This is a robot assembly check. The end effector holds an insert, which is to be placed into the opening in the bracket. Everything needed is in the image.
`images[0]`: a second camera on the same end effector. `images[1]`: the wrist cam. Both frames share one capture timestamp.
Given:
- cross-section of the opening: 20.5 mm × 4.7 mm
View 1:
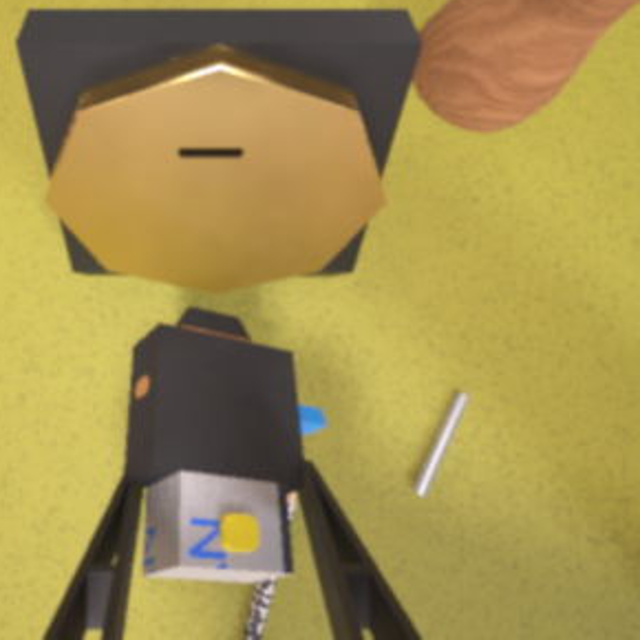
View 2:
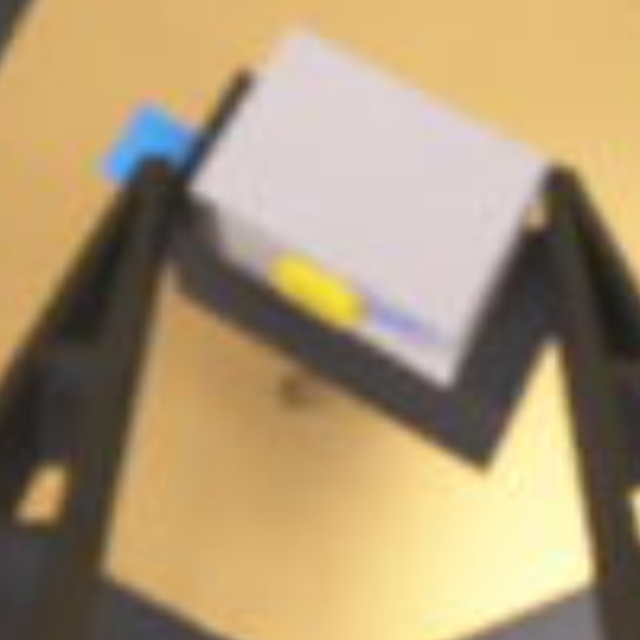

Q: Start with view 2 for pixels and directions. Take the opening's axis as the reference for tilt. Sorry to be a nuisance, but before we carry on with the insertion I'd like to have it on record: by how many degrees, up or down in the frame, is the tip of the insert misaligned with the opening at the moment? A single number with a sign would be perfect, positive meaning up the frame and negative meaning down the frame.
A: -5.0°

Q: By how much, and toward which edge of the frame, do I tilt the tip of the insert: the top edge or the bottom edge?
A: 5.0° toward the top edge

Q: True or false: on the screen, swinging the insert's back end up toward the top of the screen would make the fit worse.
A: True

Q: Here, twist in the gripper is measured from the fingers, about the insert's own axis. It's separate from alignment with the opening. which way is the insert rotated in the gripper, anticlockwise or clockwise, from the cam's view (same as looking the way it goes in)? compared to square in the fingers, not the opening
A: clockwise

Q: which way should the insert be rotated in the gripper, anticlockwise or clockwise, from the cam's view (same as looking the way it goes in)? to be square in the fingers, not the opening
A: anticlockwise

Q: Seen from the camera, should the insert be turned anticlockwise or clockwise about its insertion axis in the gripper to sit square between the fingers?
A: Anticlockwise

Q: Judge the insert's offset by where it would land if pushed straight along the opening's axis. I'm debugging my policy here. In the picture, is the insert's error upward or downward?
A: Downward

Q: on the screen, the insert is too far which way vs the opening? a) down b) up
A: a

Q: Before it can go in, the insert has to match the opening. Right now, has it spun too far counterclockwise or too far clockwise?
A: clockwise

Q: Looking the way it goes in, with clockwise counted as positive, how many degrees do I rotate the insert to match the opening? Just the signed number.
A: -27.6

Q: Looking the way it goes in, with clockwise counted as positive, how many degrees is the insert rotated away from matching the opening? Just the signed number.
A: +27.6
